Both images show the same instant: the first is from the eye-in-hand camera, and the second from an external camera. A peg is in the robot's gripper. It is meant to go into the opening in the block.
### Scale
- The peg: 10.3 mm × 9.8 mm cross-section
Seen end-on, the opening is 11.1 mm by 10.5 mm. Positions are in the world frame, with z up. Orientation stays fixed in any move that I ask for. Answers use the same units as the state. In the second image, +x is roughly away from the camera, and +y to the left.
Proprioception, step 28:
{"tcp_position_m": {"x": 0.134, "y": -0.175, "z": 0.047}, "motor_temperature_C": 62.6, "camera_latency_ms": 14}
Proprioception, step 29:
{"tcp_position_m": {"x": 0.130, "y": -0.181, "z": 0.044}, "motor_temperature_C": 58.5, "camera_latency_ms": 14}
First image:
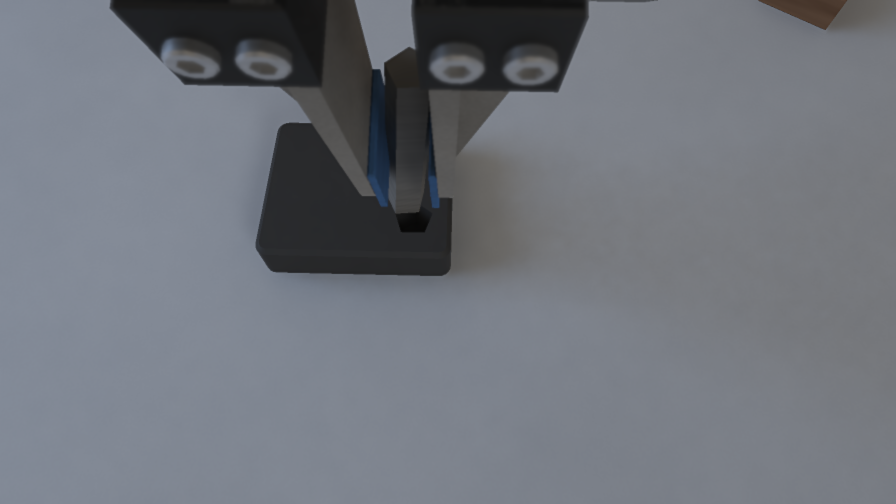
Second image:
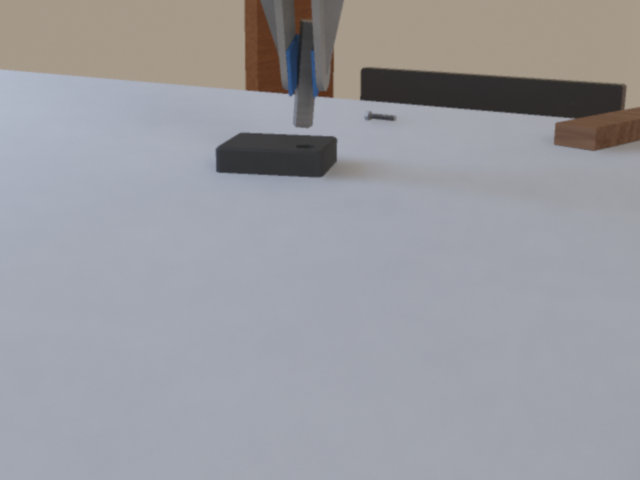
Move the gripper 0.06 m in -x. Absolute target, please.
{"x": 0.070, "y": -0.181, "z": 0.044}
